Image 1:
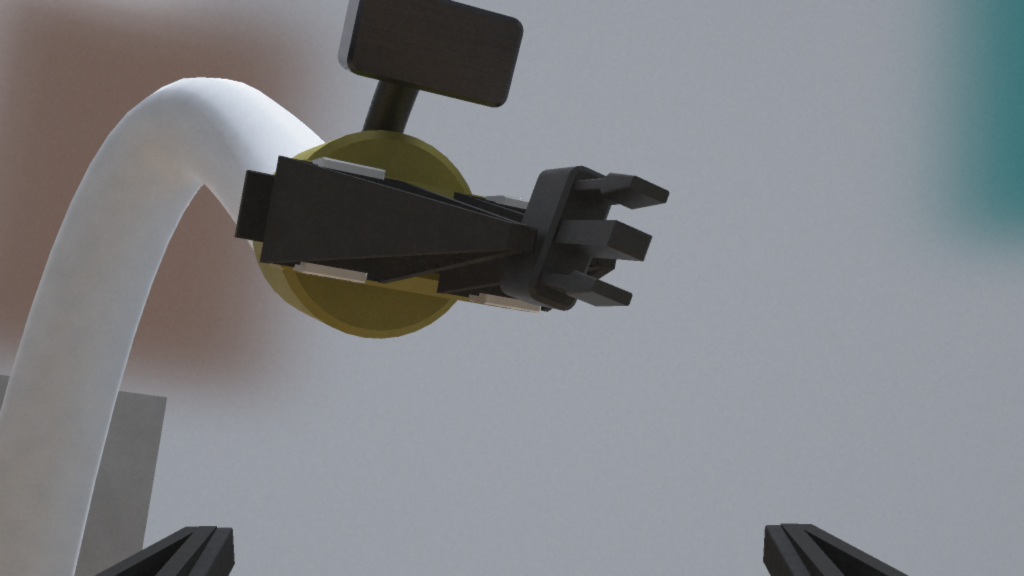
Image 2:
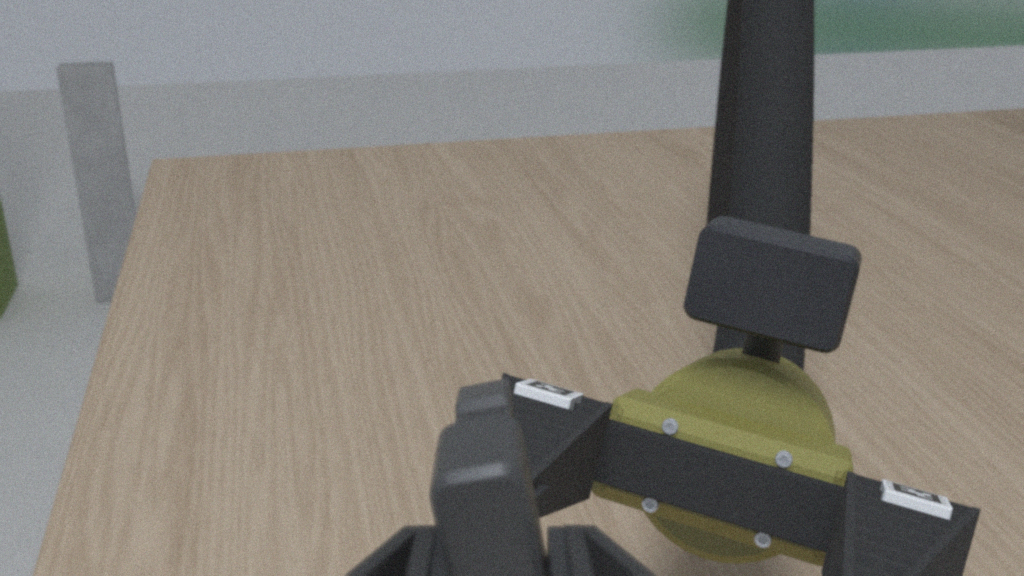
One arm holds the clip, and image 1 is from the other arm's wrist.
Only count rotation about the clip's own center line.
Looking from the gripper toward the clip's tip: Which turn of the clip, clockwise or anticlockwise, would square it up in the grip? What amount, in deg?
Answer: 11° clockwise

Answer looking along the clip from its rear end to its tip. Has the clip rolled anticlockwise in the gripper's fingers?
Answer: yes

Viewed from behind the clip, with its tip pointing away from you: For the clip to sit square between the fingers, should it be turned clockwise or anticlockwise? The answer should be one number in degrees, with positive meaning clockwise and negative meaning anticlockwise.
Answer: 11

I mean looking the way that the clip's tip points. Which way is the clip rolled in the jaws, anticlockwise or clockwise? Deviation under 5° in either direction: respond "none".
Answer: anticlockwise
